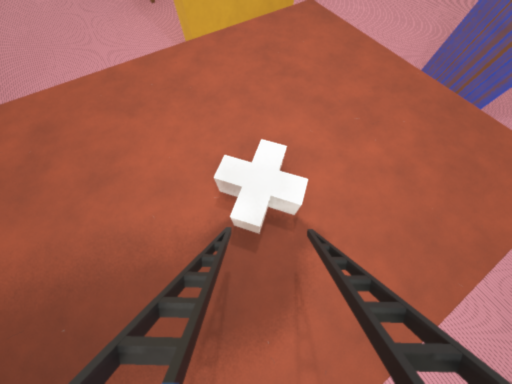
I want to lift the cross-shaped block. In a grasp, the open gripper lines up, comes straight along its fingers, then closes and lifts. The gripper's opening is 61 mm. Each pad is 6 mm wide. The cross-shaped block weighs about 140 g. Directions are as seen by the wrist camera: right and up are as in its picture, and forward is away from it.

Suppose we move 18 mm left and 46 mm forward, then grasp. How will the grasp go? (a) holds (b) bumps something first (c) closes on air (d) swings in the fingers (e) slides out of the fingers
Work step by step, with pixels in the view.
Open fingertips: (220, 221) and (278, 222)
Their height above the table: 10 mm
Way in: clear.
The fingers overlap it by 21 mm from their tips.
Width at the pads: 31 mm
Once gripped, the pads press on it about 10° from head-on.
Weight: about 140 g
Center of mass: (260, 185)
The pads can hold that.
Answer: a
